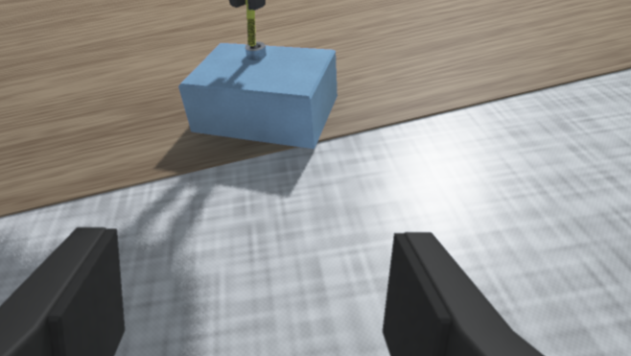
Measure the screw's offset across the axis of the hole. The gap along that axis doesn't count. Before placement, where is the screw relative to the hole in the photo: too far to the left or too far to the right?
It's too far to the left.
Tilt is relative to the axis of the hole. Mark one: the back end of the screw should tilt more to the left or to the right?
left
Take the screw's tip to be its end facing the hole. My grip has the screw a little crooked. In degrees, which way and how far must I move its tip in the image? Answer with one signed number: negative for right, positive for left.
-7°
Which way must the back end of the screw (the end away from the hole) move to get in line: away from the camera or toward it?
Toward it
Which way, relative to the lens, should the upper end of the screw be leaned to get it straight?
Toward the lens
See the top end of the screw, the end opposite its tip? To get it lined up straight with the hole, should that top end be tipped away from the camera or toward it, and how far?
Toward the camera, 7 degrees.
